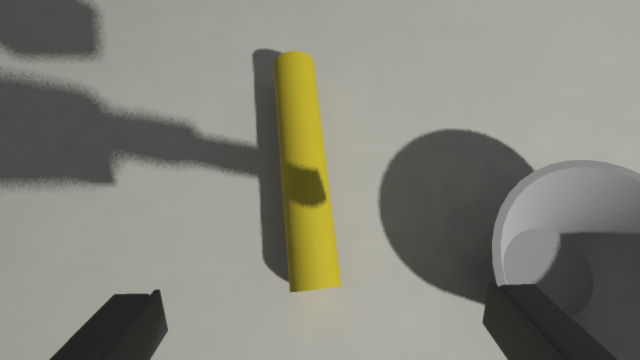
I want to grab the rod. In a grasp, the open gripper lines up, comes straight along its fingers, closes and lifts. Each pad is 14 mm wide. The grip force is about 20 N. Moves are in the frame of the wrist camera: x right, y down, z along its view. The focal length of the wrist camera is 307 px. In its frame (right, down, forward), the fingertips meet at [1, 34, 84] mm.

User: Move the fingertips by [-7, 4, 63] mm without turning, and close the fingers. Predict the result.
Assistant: It's held firmly, and lifts cleanly.

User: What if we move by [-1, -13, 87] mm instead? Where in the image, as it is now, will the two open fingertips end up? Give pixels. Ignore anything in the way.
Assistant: [241, 221] and [398, 217]

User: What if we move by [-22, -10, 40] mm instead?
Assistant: [161, 242] and [377, 237]

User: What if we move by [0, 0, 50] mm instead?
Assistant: [222, 261] and [422, 256]

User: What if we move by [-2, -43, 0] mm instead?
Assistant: [158, 152] and [478, 144]

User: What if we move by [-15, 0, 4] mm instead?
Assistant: [117, 304] and [423, 297]

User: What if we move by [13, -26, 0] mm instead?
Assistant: [212, 214] and [532, 206]

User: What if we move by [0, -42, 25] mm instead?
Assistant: [200, 161] and [446, 154]
